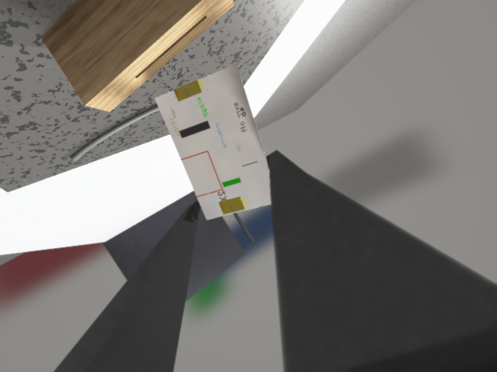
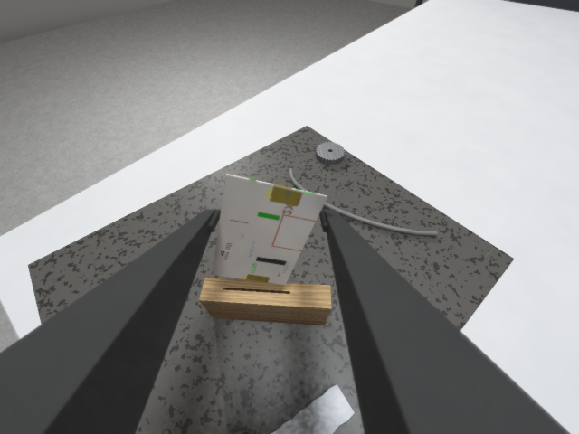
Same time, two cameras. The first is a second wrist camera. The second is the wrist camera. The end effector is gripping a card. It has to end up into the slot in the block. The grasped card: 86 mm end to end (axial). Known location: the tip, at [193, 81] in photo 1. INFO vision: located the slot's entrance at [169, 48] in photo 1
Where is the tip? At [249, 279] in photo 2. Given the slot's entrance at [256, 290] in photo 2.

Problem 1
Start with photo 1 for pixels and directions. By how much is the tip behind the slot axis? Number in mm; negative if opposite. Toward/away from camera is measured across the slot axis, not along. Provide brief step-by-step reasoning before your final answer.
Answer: Photo 1: tip at [193, 81], slot at [169, 48]
Photo 2: tip at [249, 279], slot at [256, 290]
Let g be the gap along the axis, d the offset away from photo 1's camera, and s the offset to the right in photo 1
s ≈ 1.7 mm
In photo 1 it looks 19.3 mm out along the axis: 0.82 g + 0.57 d = 19.3
In photo 2 it looks -2.6 mm across the axis (right is positive): 0.54 d - 0.84 s = -2.6
Solving: g = 25.0 mm, d = -2.2 mm
Answer: -2.2
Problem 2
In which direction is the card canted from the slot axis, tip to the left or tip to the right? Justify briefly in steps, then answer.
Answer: Tip at [193, 81]
50 mm back along its center line: [223, 162]
If it were straight, that would be at [239, 154]
The difference has a component of 18.4 px to the left
At about 1.63 px/mm, that's 18.4 / 1.63 = 11.3 mm
Its rear end leans asin(11.3 / 50) = 13° that way, so its tip points to the right
Answer: right
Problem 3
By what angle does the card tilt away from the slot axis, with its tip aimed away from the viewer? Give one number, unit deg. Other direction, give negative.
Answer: -14
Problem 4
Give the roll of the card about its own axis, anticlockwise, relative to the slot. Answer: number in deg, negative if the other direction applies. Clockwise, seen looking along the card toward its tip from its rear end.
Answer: 4
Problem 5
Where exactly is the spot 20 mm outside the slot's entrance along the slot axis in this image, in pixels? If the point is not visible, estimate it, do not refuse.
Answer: [187, 77]
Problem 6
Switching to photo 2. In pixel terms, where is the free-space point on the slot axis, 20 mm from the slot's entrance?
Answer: [253, 280]
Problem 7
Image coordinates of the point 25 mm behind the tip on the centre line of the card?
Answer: [256, 258]
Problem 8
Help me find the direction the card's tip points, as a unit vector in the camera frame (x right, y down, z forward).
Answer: [-0.27, 0.72, 0.64]
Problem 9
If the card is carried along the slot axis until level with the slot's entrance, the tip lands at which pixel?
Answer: [253, 292]
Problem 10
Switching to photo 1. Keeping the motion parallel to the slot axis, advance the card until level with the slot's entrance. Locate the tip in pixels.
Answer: [170, 44]
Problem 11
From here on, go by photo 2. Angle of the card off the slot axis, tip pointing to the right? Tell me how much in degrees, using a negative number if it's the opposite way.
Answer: -19
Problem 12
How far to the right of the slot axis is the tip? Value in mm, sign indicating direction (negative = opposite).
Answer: -2.6
